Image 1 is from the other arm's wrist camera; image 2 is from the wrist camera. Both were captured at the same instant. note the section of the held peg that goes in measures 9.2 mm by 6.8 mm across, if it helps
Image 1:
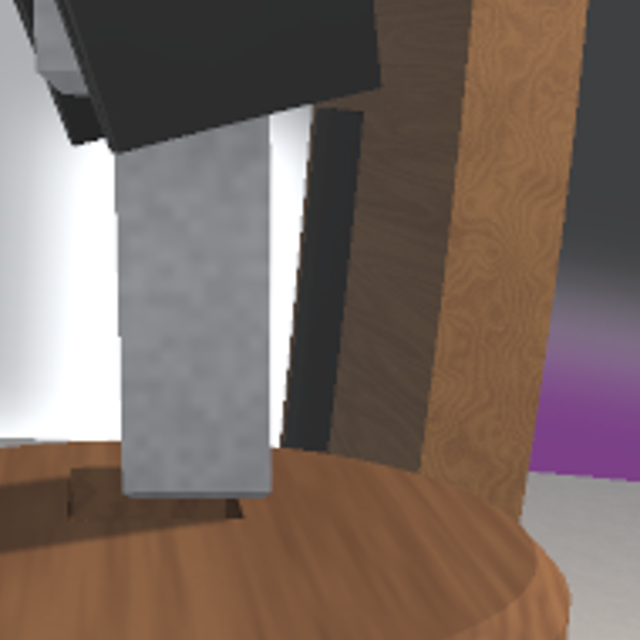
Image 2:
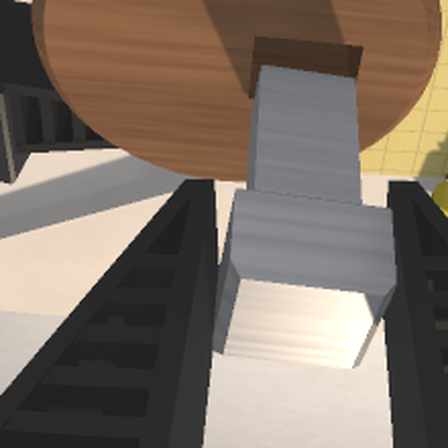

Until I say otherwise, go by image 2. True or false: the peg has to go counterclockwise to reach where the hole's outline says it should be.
True.

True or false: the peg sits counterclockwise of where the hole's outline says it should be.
False.

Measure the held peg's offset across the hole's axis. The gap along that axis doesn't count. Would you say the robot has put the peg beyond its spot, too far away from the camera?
Yes

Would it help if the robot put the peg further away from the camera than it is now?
No

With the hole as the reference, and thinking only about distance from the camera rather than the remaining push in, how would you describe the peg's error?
Further from the camera than the target

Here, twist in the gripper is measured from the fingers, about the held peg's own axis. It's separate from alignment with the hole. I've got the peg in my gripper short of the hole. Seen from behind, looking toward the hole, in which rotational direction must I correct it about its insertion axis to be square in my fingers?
Counter-clockwise
